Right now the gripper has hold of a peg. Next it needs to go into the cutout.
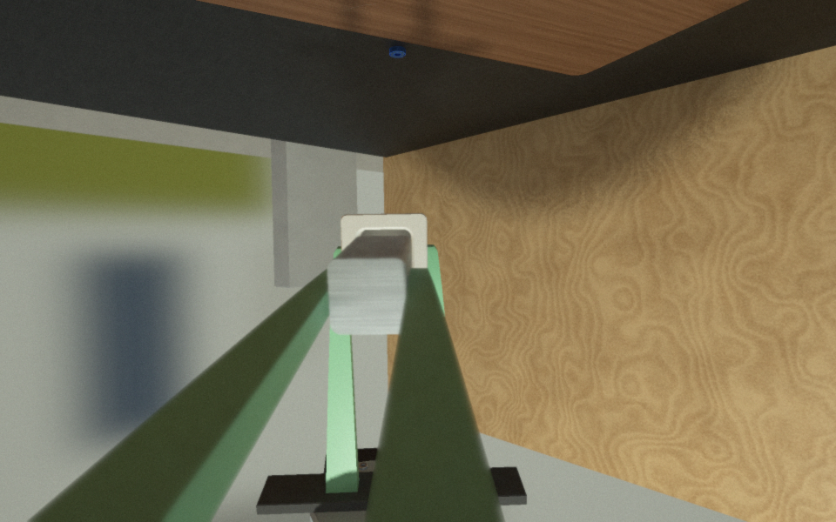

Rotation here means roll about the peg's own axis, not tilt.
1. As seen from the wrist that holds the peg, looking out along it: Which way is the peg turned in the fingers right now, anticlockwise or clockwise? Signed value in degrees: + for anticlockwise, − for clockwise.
0
